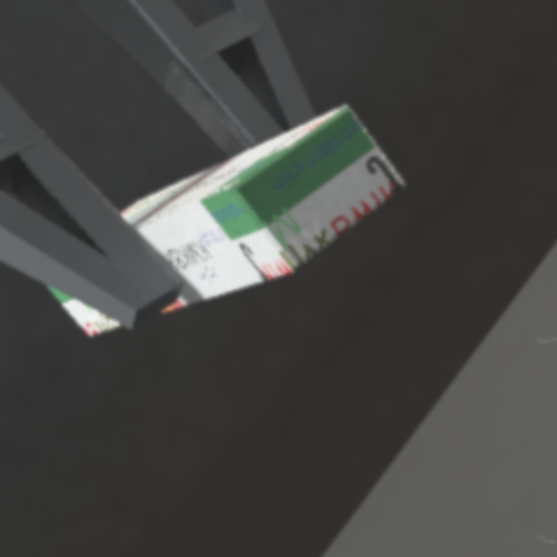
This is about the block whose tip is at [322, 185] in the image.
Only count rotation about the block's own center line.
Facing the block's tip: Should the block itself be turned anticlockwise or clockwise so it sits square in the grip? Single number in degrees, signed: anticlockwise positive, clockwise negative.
-5

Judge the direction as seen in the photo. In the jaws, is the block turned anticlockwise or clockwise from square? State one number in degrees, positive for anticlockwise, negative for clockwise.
+5

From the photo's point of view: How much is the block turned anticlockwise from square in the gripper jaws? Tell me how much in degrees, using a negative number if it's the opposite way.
+5

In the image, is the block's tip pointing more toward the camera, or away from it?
Toward

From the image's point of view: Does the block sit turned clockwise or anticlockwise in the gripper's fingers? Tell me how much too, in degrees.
5 degrees anticlockwise
